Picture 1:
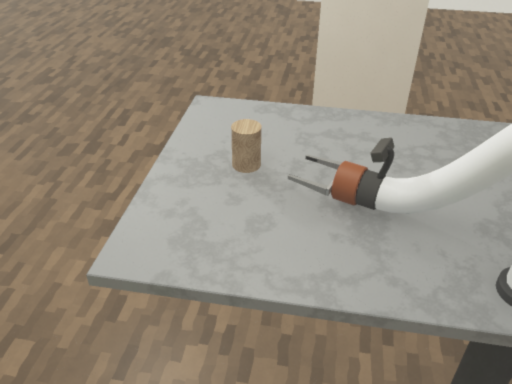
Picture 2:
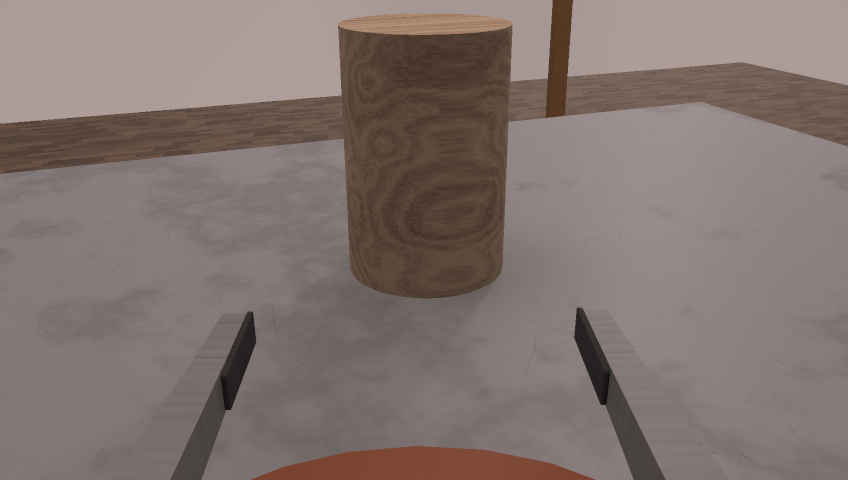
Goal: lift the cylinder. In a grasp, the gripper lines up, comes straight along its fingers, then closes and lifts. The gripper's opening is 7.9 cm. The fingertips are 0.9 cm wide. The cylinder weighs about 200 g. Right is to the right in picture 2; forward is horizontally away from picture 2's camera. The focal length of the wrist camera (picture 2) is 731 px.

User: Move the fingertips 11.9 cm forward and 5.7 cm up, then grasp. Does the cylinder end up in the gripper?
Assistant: Yes

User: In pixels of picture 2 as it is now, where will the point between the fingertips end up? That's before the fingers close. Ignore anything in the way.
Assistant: (417, 25)

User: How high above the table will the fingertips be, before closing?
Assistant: 10.0 cm
